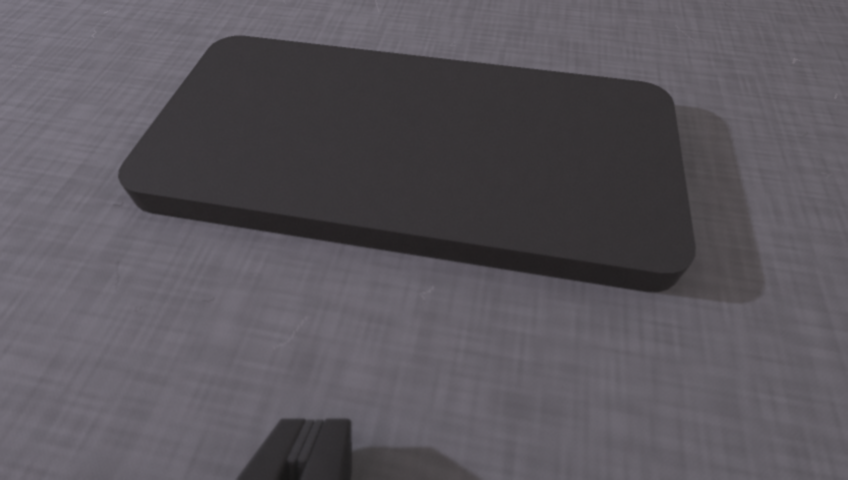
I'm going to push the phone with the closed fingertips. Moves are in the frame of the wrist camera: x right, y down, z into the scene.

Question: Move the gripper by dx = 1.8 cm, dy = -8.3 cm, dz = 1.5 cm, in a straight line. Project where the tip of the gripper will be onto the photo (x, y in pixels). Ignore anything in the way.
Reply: [403, 66]

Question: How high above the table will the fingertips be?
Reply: 4.1 cm

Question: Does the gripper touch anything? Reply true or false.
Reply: false

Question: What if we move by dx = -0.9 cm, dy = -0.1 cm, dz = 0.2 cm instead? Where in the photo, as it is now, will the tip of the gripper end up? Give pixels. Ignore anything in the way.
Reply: [274, 435]
